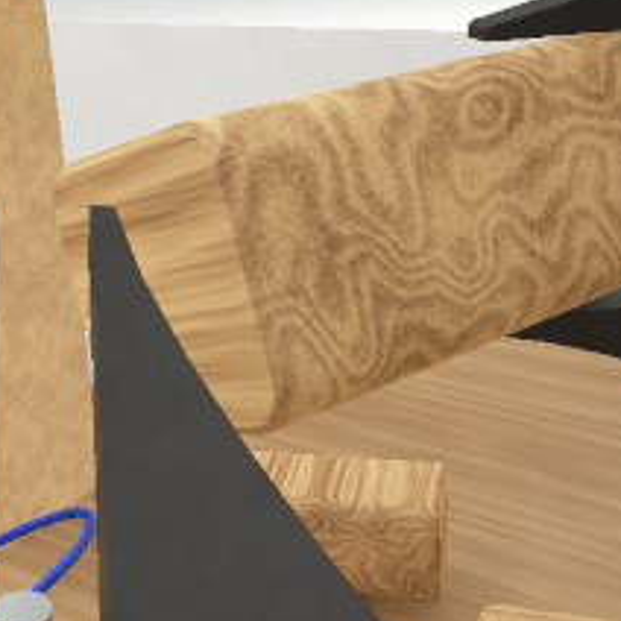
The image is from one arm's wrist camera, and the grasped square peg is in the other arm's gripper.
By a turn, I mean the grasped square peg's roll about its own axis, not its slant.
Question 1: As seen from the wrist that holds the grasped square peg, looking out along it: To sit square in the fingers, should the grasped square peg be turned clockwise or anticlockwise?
Anticlockwise
